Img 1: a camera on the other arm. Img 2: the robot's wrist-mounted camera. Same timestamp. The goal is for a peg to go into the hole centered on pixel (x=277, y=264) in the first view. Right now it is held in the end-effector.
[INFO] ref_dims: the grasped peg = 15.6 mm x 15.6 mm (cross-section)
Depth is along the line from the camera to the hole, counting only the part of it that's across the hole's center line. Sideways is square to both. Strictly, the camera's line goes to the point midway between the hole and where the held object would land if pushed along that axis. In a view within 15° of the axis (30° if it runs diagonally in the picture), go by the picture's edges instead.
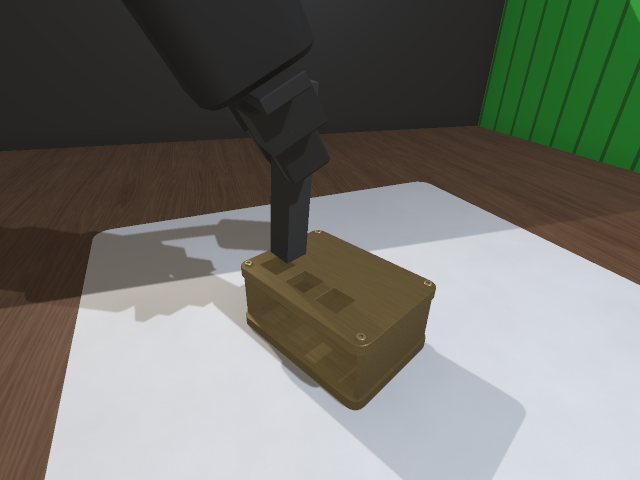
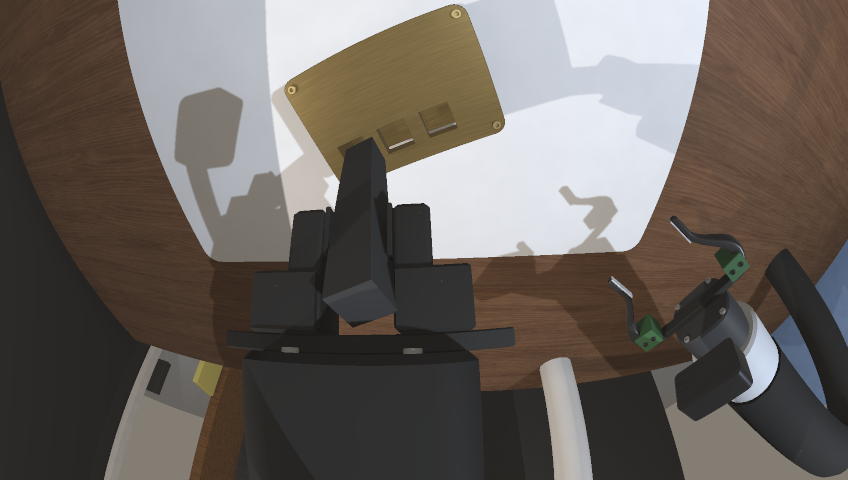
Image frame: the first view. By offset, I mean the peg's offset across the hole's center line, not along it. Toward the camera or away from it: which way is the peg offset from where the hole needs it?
Toward
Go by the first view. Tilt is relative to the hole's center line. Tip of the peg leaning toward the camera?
No
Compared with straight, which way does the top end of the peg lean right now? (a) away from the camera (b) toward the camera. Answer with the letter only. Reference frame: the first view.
b
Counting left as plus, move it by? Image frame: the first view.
7 mm
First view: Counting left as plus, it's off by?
-7 mm
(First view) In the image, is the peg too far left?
No
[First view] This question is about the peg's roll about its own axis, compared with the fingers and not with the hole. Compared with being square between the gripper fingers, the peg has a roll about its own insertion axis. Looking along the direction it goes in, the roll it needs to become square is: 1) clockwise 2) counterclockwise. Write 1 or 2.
1
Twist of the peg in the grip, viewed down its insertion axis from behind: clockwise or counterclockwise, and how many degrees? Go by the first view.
Counterclockwise 20.9°
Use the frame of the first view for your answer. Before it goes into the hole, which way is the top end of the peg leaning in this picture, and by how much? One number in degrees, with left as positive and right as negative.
-3.0°
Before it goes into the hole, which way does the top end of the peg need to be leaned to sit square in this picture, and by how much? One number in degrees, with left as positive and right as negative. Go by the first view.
3.0°
